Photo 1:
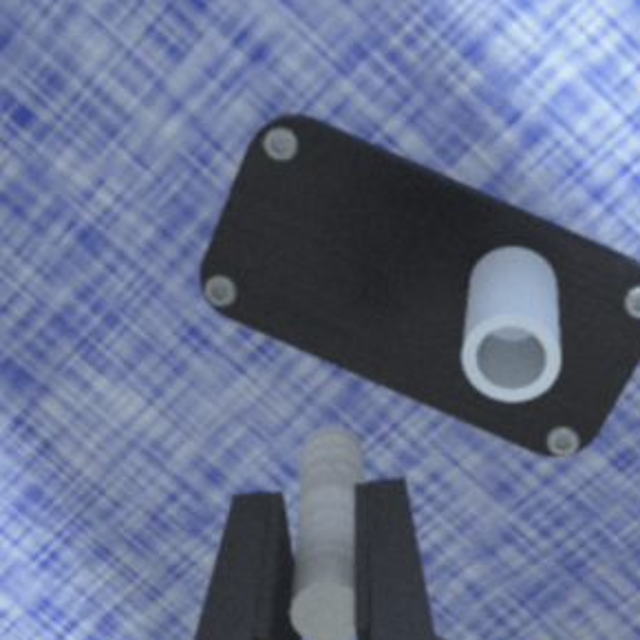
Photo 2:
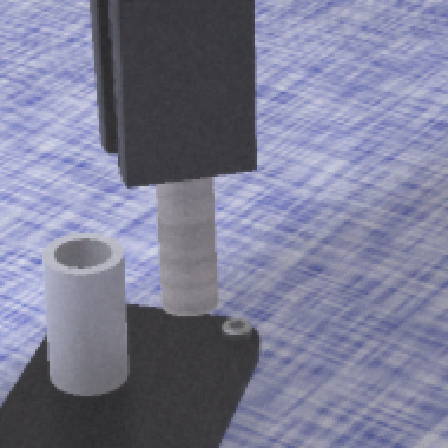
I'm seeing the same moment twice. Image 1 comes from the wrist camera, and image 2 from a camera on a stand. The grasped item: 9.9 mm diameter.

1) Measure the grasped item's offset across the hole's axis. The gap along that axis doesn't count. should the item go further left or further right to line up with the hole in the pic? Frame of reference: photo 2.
further left
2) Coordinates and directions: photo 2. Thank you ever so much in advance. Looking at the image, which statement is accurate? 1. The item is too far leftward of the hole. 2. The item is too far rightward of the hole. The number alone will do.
2
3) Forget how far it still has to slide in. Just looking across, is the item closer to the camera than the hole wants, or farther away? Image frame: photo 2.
closer
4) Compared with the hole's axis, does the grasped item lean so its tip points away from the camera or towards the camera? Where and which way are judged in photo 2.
Towards
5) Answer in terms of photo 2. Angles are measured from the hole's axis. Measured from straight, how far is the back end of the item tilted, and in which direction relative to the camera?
8°, away from the camera
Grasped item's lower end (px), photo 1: (332, 452)
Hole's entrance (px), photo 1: (511, 358)
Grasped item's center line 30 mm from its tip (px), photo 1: (329, 569)
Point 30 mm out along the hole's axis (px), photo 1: (508, 463)
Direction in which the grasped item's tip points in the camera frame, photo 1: [0.00, -0.32, 0.95]
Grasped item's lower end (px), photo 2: (190, 304)
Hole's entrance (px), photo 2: (82, 253)
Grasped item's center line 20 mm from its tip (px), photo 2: (185, 198)
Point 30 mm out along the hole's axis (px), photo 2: (75, 110)
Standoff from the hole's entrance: 4.3 mm
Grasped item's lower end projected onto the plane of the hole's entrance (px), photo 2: (190, 325)
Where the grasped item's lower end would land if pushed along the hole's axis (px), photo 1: (336, 438)
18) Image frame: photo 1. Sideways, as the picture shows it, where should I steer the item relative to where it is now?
Further right
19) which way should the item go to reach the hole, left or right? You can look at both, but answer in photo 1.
right
